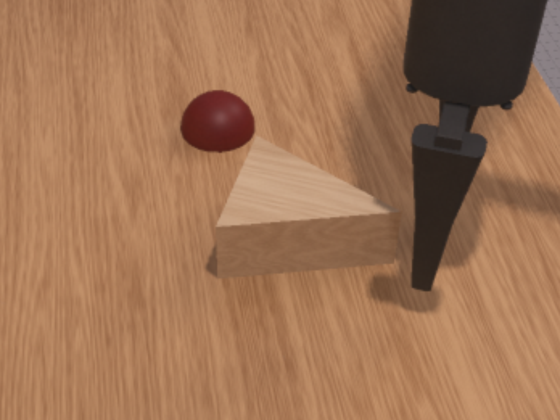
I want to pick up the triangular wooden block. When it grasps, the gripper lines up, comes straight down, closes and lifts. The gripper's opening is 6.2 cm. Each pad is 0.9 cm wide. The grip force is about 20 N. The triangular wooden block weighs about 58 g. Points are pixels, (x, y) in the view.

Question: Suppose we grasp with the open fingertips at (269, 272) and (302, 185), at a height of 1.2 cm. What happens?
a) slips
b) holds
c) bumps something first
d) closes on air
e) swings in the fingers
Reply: b
